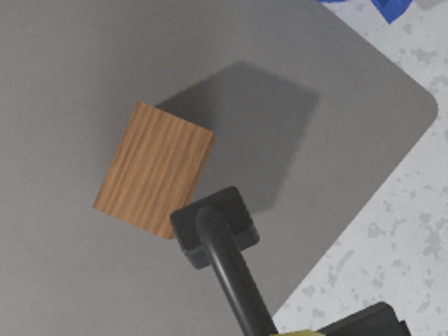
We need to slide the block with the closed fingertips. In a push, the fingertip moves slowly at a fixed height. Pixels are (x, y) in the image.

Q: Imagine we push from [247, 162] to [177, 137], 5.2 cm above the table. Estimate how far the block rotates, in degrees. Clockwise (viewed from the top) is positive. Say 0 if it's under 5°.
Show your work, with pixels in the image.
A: In the image, it goes mostly left.
The center of mass is at [156, 172].
The push's line passes above the center of mass.
Pushing left, above the center of mass, turns it counterclockwise.
Answer: -30
